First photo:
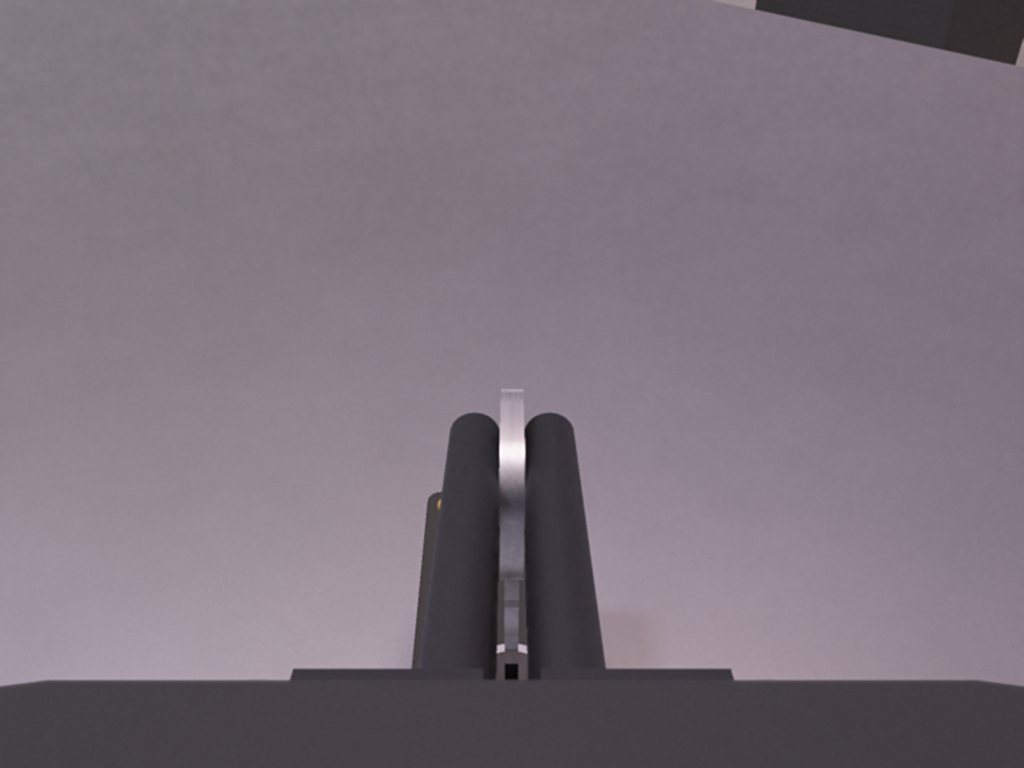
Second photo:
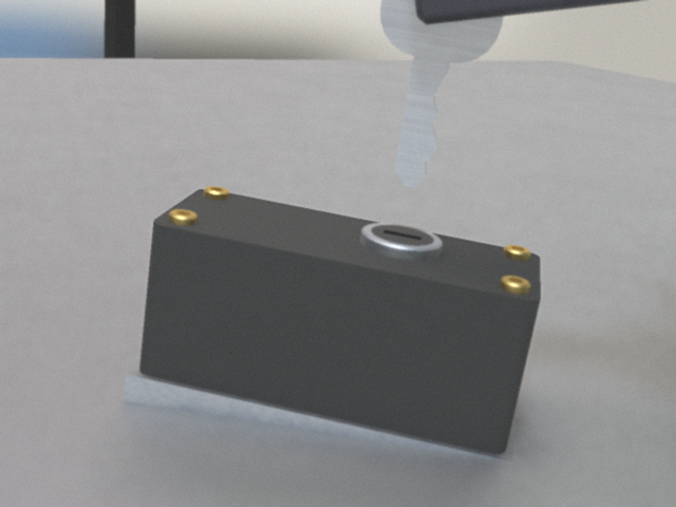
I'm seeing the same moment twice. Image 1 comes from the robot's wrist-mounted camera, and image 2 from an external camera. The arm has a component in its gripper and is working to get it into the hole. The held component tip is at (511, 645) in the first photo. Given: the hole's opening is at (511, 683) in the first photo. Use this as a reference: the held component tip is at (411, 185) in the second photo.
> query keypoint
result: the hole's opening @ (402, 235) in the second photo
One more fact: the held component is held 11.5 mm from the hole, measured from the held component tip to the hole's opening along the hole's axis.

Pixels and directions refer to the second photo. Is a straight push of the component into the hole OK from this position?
Yes. It's lined up and straight, so push it straight in.
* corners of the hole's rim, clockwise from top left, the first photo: (504, 663), (518, 663), (518, 704), (504, 704)
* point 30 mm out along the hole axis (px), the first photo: (511, 578)
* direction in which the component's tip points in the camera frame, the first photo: [0.00, 0.78, 0.63]
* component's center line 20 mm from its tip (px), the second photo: (427, 95)
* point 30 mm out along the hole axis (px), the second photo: (426, 101)
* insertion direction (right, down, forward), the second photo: [-0.15, 0.94, 0.31]
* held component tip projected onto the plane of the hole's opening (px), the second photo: (402, 235)
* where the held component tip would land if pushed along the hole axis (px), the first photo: (511, 683)

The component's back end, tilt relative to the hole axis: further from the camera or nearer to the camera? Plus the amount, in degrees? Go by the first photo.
0°
